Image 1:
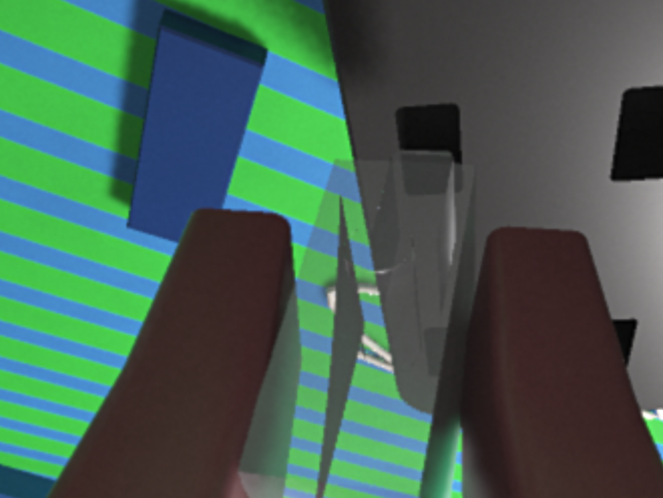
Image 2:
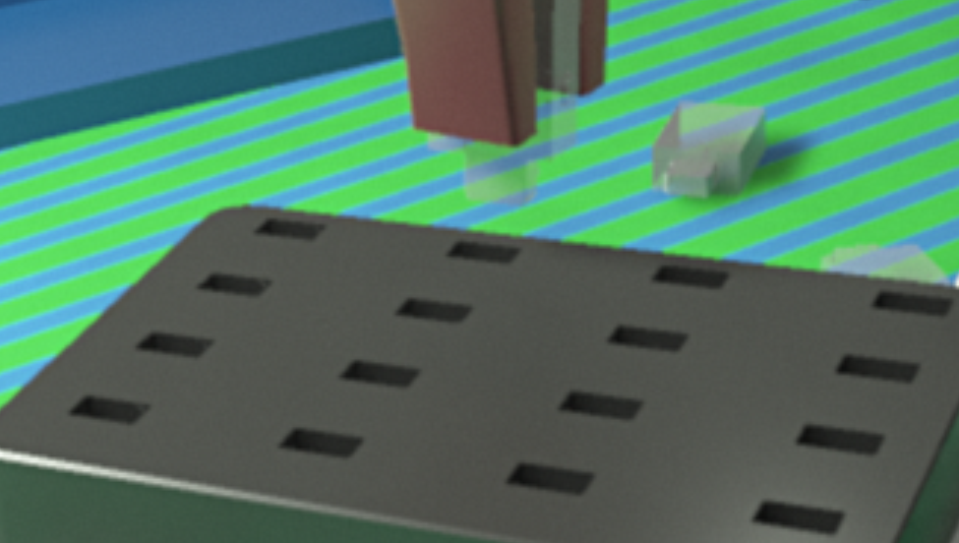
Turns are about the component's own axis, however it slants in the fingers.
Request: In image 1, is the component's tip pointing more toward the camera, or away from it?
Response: Away
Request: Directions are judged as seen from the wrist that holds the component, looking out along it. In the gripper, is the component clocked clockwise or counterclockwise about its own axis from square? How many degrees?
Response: Counterclockwise, 8°
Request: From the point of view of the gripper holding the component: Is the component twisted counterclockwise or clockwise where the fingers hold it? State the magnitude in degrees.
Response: Counterclockwise, 8°
